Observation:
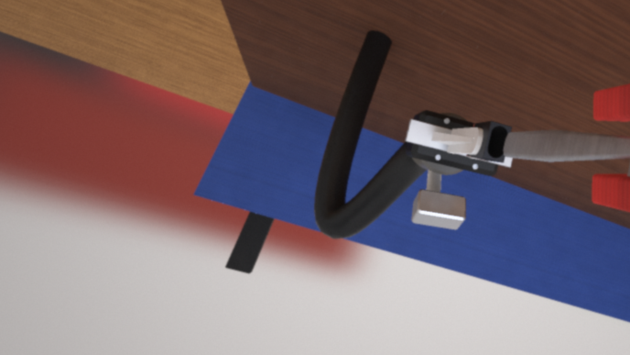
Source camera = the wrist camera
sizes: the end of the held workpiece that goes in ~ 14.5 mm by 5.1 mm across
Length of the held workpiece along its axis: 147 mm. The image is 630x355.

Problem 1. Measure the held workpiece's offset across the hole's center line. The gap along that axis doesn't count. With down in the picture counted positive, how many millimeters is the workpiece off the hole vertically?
2 mm
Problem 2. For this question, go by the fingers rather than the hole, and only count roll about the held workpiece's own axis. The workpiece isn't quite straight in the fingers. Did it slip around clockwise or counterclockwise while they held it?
It slipped around clockwise, 13 degrees.
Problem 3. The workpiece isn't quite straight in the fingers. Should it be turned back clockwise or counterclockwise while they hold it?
It should be turned back counterclockwise, 13 degrees.
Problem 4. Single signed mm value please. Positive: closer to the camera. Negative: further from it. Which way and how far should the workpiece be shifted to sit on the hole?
-3
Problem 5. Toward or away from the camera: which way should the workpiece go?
Away from the camera
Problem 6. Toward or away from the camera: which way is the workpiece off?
Toward the camera
